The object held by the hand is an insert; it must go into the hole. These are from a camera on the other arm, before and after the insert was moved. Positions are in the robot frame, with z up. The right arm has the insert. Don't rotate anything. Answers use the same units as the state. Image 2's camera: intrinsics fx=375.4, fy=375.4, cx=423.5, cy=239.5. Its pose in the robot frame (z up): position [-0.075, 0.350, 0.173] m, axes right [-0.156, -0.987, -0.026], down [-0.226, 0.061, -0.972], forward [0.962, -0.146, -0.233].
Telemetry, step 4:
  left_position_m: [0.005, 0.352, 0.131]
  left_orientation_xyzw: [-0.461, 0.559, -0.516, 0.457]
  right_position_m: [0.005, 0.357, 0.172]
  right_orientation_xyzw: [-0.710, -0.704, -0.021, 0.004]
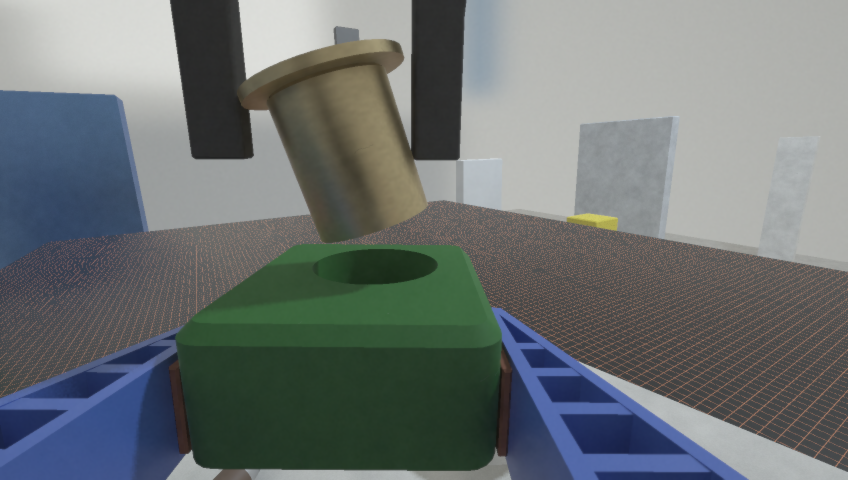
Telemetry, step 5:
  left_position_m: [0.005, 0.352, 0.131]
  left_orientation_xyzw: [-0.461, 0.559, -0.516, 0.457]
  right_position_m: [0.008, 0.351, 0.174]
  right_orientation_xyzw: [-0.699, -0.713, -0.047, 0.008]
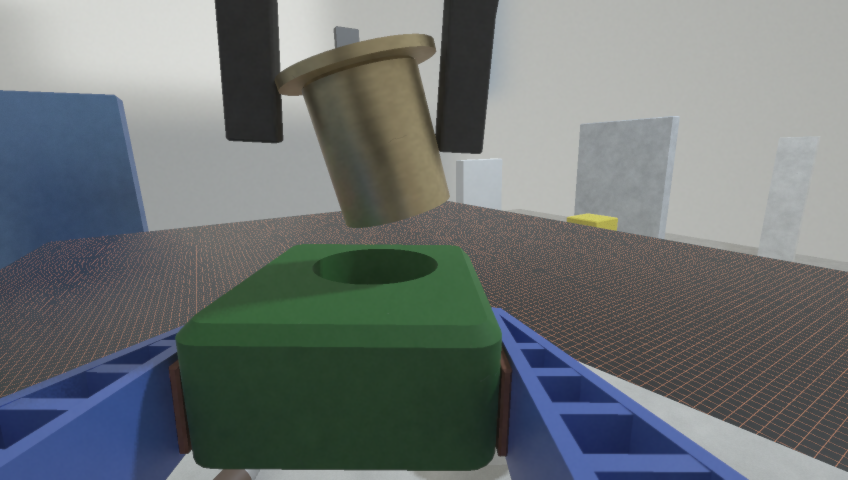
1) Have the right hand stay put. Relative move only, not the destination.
[0.000, 0.000, 0.000]

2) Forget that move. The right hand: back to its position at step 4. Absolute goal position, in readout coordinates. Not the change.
[0.005, 0.357, 0.172]

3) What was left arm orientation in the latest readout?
[-0.461, 0.559, -0.516, 0.457]
